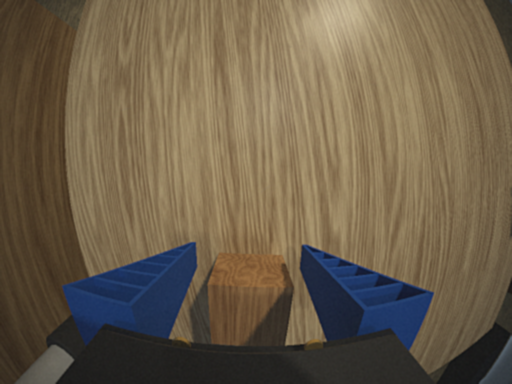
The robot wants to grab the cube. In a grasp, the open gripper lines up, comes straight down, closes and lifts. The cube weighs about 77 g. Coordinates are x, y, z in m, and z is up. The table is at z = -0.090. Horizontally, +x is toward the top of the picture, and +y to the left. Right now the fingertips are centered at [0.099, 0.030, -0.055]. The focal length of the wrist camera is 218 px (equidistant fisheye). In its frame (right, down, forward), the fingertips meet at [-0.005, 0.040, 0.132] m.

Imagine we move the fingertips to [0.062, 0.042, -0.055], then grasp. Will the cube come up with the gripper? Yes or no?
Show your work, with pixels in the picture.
Open fingertips: [186, 301] and [280, 304]
Their height above the table: 0.035 m
Way in: a finger hits the cube at [282, 327].
Answer: No
